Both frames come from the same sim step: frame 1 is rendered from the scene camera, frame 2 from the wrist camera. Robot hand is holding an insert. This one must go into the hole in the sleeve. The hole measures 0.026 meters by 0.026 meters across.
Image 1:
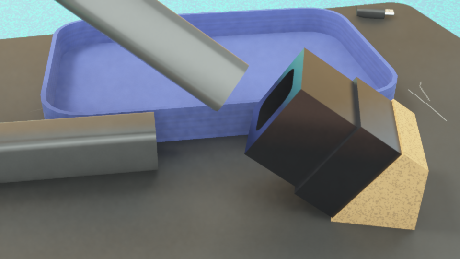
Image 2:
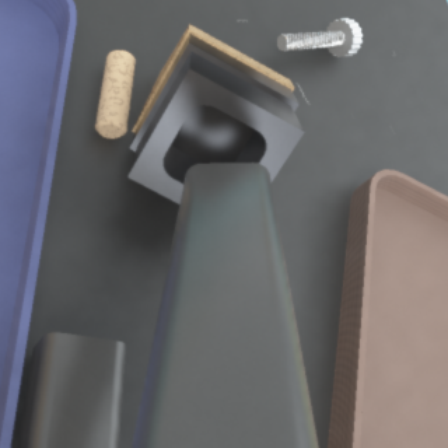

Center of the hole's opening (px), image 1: [275, 99]
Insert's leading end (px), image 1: [230, 88]
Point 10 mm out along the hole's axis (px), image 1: [255, 86]
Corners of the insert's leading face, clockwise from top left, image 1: [241, 66], [250, 64], [218, 112], [212, 109]
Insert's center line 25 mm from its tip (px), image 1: [180, 53]
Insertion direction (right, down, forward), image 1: [0.82, 0.53, 0.19]
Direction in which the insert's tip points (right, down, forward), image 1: [0.82, 0.56, 0.15]
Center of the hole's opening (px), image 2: [214, 154]
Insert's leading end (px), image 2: [228, 202]
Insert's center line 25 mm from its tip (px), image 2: [227, 246]
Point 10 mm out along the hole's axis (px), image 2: [215, 167]
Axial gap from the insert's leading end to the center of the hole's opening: 19.3 mm
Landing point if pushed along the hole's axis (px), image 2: [225, 175]
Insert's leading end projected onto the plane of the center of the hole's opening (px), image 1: [268, 113]

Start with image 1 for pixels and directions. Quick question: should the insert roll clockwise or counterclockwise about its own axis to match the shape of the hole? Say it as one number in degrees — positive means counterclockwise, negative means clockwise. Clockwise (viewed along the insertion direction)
-32

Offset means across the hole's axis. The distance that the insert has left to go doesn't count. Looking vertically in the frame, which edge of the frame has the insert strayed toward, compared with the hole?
The bottom edge

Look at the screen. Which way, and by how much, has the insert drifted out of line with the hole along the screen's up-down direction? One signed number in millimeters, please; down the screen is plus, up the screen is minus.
+6.4 mm

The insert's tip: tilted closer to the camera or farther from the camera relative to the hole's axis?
Closer

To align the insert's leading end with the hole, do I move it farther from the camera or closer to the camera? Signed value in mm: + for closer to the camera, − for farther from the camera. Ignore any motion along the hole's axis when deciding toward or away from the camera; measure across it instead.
-3.7

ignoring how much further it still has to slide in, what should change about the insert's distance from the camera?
make it farther

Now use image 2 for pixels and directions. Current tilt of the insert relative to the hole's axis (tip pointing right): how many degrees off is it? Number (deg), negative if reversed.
2

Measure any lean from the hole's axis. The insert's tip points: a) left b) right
b

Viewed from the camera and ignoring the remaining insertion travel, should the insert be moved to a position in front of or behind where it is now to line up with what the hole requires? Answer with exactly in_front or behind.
in_front

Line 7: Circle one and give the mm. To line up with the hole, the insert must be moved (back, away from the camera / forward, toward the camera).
Forward, toward the camera, 6.8 mm
